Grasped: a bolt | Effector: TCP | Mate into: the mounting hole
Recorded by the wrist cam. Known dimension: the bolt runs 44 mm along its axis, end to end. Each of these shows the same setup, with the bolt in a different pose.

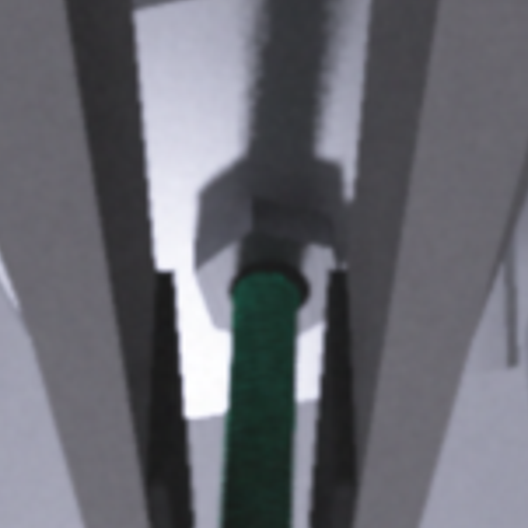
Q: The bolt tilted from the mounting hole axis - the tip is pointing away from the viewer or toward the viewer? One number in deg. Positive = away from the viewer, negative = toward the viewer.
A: -1
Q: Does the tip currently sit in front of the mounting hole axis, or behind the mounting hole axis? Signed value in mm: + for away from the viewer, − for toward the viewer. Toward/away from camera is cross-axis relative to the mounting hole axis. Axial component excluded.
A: 0.0
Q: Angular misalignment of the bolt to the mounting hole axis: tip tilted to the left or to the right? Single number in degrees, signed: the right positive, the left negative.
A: 2
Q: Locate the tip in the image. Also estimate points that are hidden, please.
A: (266, 297)
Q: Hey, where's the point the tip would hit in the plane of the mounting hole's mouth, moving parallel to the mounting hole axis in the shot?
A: (266, 291)
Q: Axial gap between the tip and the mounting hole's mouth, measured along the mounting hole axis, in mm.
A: 0.8 mm

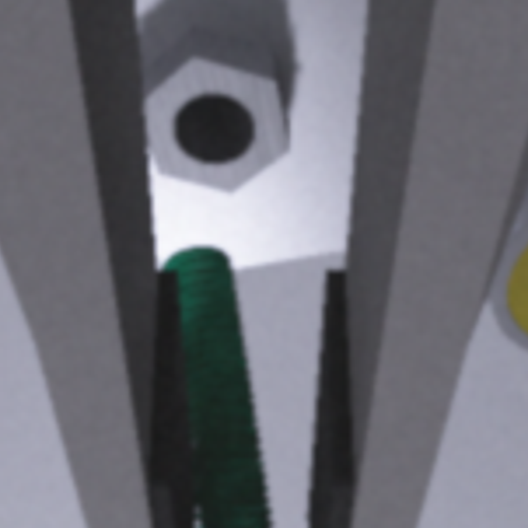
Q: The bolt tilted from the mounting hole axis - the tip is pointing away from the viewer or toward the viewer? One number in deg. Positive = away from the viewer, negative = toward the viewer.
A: -15
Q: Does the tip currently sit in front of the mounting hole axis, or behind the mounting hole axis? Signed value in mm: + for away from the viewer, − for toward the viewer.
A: 0.1
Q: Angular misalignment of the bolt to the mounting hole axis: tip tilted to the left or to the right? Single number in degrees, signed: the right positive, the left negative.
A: -9
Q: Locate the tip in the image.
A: (196, 263)
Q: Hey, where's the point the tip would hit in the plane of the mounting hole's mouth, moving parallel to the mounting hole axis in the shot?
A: (199, 130)
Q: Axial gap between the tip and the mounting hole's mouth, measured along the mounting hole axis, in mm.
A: 20.2 mm

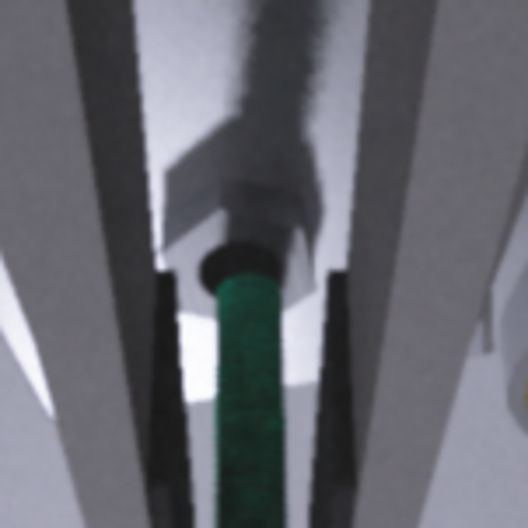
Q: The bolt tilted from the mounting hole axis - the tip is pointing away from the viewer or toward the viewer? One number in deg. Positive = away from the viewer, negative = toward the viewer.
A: -1
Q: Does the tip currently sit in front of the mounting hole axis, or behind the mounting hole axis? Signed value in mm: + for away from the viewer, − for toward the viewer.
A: 3.4
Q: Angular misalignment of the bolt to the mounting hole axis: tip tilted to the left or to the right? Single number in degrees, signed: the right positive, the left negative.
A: 1
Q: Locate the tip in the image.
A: (249, 297)
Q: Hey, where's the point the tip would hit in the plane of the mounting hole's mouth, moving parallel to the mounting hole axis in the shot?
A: (249, 296)
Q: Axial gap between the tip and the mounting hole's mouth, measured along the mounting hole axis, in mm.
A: 0.2 mm

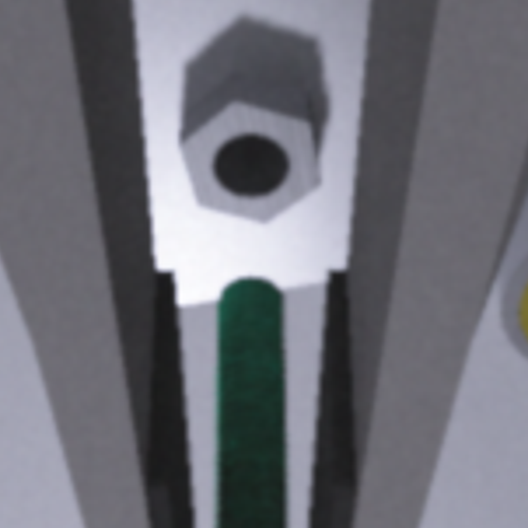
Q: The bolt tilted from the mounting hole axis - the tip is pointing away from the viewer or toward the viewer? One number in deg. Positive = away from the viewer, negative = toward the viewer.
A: 0
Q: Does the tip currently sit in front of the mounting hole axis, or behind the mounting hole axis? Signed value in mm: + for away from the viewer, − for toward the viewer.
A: 0.0
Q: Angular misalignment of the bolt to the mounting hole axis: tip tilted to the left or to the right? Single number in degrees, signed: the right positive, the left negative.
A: 0
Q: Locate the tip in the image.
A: (251, 299)
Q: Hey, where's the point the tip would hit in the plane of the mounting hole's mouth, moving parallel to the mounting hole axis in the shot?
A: (251, 166)
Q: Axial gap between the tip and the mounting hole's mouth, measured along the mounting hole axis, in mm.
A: 21.2 mm

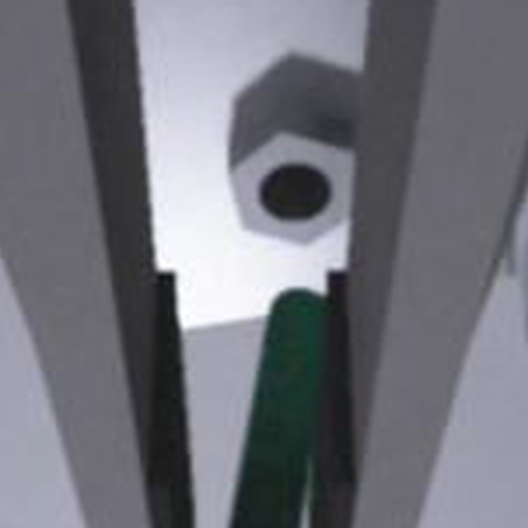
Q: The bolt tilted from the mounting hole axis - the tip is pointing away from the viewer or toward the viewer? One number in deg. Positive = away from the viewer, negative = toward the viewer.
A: 4
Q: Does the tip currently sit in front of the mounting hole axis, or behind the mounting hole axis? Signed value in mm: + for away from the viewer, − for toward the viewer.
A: -4.0
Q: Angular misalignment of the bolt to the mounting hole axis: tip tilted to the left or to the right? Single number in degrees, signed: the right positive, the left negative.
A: 8
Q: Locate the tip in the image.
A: (301, 311)
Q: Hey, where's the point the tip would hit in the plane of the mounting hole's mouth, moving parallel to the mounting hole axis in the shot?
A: (298, 167)
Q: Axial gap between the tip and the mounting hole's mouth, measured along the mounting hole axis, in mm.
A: 23.3 mm

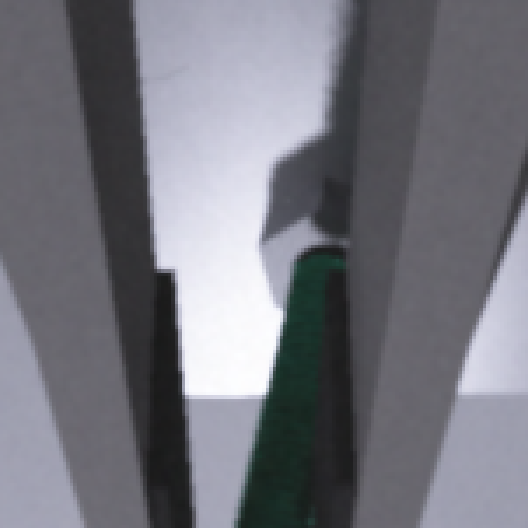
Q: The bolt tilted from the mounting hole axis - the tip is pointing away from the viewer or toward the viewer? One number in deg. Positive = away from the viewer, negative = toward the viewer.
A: -10
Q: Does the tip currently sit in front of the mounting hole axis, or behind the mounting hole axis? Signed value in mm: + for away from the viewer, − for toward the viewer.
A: -3.6
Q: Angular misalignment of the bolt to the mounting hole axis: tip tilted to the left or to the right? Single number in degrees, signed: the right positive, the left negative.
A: 0
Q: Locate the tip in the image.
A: (326, 278)
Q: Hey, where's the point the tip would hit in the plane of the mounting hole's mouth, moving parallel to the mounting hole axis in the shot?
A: (332, 250)
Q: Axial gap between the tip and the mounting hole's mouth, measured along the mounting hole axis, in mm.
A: 4.1 mm

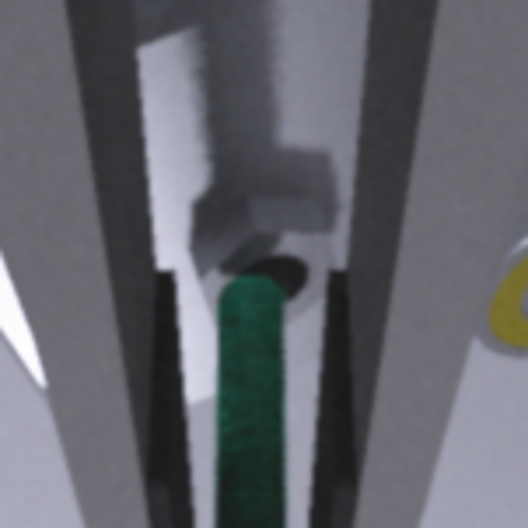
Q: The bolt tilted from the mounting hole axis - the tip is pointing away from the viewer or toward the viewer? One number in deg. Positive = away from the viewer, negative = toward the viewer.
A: 9
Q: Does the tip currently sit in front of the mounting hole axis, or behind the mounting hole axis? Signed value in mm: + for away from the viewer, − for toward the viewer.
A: -2.5
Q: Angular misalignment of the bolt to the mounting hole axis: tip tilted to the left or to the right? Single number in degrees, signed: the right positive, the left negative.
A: 13
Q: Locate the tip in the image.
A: (251, 299)
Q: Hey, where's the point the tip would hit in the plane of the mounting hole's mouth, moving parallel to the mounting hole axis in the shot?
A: (244, 278)
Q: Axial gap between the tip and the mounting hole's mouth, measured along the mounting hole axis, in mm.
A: 3.0 mm

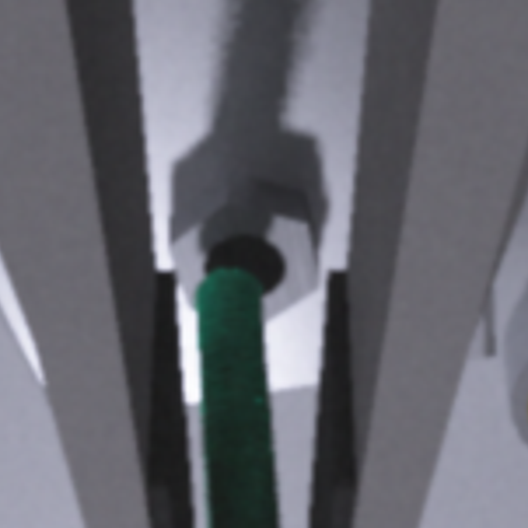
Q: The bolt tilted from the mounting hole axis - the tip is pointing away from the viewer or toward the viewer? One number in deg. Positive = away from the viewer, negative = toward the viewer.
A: -5
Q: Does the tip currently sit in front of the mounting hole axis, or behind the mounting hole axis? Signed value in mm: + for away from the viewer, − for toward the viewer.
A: 0.9
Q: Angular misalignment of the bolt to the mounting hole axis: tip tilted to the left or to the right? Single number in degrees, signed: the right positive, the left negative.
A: -4
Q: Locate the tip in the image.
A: (228, 292)
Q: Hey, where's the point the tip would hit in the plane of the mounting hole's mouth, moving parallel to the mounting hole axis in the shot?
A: (228, 274)
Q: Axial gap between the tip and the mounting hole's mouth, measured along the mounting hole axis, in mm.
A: 2.9 mm
